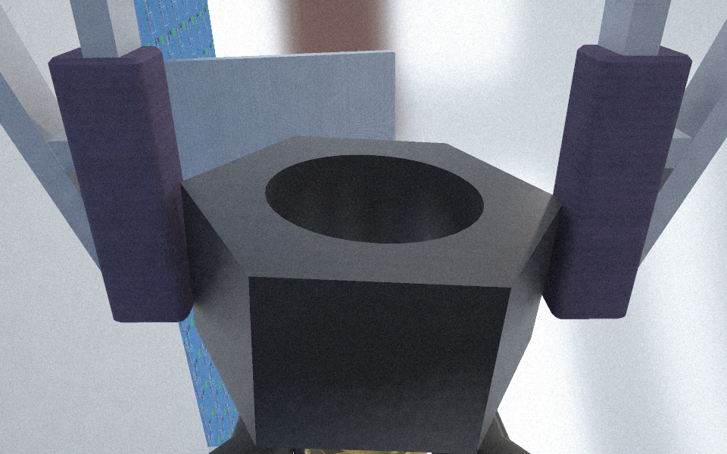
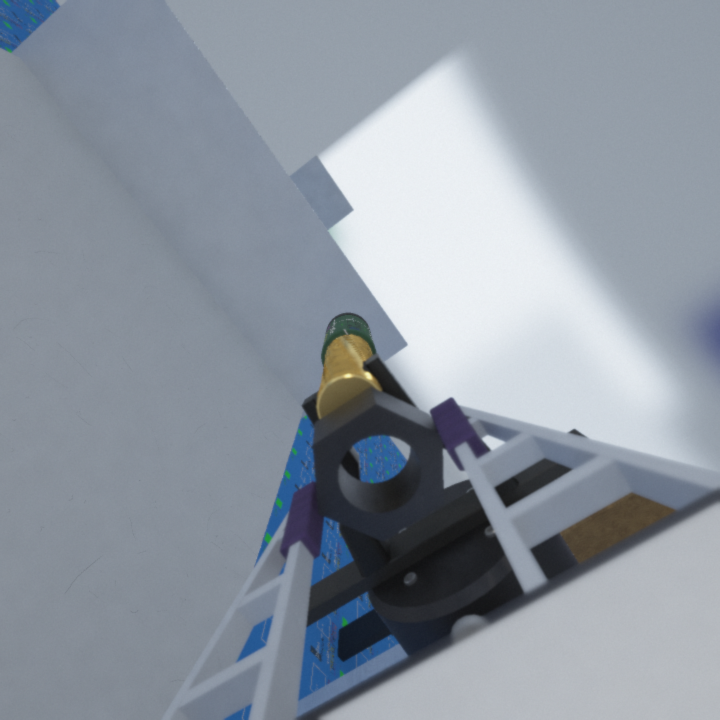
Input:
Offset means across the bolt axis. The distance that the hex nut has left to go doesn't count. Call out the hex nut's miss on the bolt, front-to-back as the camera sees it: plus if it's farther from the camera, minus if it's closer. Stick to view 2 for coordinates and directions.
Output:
+14.3 mm
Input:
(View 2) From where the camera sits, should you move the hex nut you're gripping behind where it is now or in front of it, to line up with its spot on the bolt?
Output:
In front
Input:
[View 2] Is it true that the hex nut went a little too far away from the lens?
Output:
Yes
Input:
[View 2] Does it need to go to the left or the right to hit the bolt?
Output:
left
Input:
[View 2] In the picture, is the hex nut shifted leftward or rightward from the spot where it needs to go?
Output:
It's shifted rightward.
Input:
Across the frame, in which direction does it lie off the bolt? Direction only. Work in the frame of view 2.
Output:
right
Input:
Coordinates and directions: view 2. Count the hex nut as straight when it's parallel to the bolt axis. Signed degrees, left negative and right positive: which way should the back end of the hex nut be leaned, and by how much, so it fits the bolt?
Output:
-2°
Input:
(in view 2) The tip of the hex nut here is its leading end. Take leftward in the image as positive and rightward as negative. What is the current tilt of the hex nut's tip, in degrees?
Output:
2°
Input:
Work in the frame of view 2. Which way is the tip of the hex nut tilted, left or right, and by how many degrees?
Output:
Left, 2 degrees
